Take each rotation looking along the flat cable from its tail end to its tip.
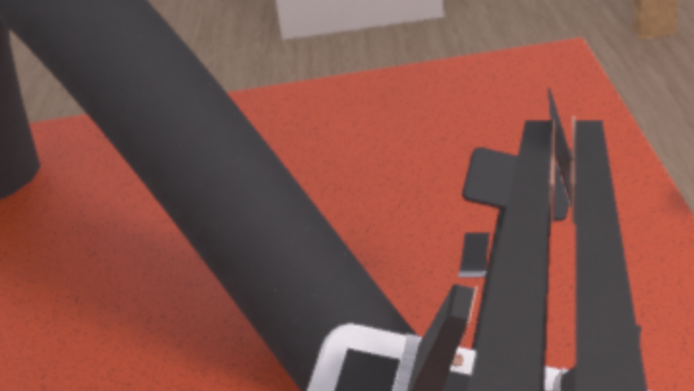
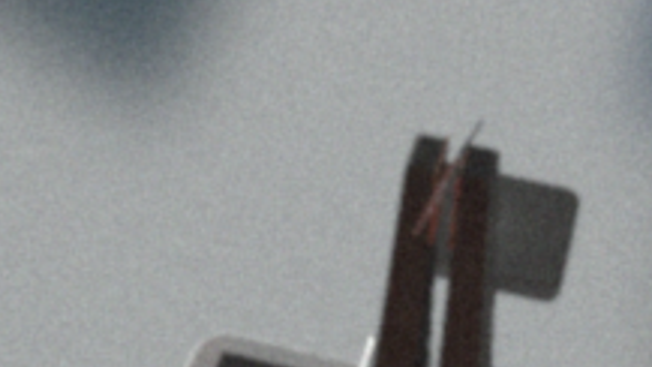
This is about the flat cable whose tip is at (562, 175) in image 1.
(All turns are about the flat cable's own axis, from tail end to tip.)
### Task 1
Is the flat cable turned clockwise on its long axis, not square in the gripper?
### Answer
no
